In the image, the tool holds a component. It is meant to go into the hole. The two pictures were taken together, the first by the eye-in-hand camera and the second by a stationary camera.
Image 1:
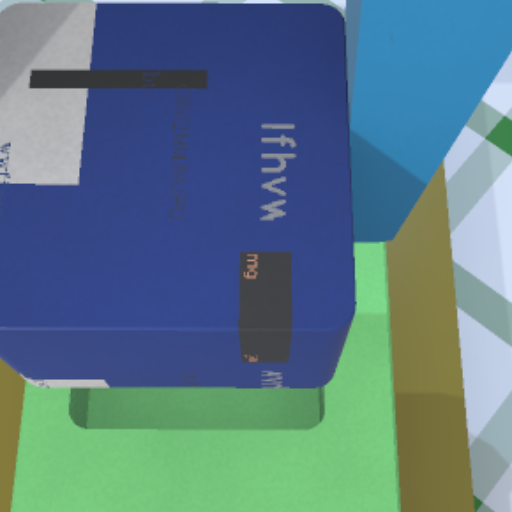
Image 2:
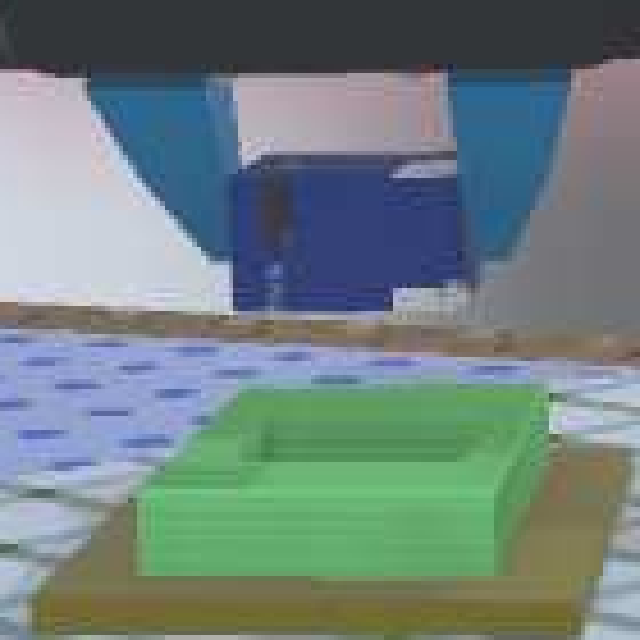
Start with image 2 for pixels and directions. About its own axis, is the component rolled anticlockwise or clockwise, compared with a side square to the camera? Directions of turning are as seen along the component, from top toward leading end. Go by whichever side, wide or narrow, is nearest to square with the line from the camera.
Clockwise

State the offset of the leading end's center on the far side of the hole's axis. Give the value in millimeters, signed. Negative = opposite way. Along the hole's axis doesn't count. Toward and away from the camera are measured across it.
0.3
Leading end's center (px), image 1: (184, 244)
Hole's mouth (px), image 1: (200, 308)
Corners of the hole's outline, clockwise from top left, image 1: (88, 199), (320, 200), (325, 430), (66, 429)
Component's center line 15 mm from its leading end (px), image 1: (173, 195)
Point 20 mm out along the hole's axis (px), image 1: (190, 265)
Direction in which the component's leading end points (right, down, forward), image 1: [0.00, 0.34, 0.94]
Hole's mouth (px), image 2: (363, 438)
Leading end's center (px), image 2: (360, 295)
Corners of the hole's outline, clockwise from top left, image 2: (269, 418), (490, 418), (465, 461), (229, 460)
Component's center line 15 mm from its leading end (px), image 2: (358, 218)
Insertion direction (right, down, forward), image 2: [0.03, 0.97, 0.25]
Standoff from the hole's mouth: 28.4 mm
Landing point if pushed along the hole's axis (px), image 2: (364, 438)
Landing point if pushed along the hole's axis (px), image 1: (199, 310)
